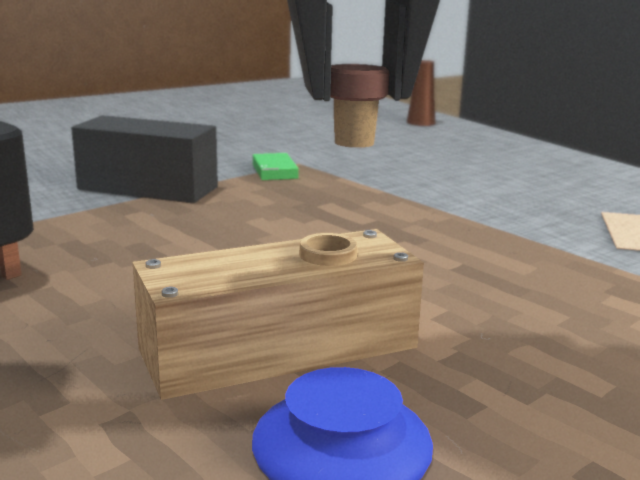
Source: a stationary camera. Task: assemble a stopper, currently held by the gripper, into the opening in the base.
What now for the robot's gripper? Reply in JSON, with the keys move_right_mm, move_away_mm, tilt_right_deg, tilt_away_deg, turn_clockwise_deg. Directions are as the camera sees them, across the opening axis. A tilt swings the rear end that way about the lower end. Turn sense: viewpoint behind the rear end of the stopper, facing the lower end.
{"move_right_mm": -7.1, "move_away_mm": 1.7, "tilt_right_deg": 0, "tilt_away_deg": -2, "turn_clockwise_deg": 0}
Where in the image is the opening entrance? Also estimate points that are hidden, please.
(328,242)
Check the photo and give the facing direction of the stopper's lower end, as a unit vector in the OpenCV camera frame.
[-0.03, 0.94, 0.33]
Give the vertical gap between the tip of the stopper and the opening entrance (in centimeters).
3.4 cm
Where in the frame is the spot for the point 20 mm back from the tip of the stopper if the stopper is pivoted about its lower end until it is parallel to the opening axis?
(356,78)
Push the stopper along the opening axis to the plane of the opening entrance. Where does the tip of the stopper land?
(350,245)
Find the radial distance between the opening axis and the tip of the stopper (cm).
0.7 cm
